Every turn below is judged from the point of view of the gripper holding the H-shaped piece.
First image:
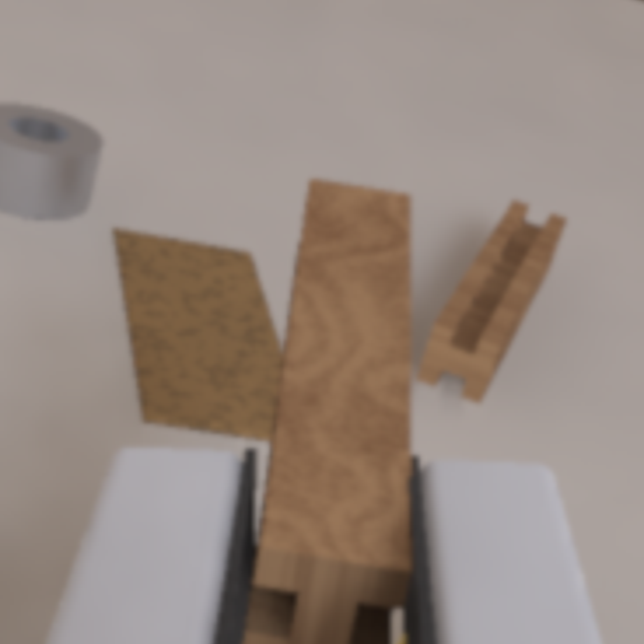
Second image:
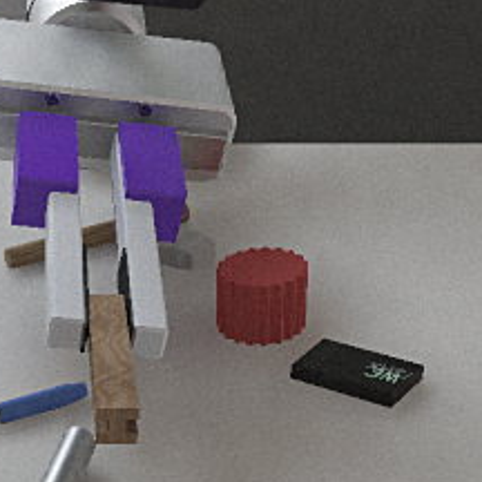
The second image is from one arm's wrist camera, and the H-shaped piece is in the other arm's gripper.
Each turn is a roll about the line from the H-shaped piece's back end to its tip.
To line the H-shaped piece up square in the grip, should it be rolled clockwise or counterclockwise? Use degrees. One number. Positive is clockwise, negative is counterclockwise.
-8
